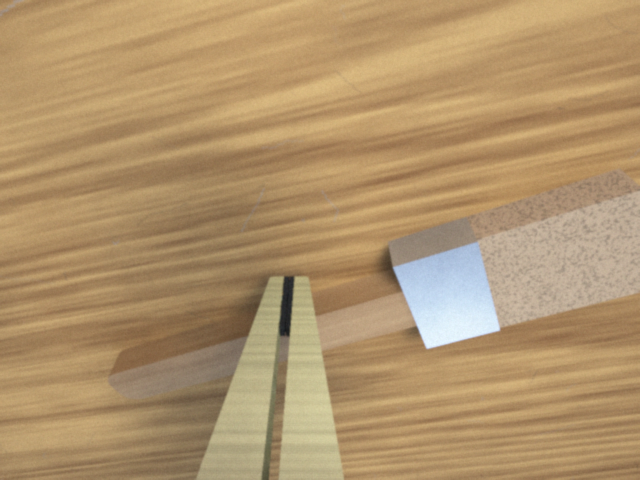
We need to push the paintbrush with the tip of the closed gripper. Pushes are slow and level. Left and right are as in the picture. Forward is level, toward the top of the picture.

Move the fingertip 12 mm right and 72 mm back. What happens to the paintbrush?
It slides, and turns counterclockwise by about 35° (seen from above).

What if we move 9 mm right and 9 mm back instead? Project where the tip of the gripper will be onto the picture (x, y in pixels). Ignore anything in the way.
[317, 299]

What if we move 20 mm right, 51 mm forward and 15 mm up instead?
[361, 165]
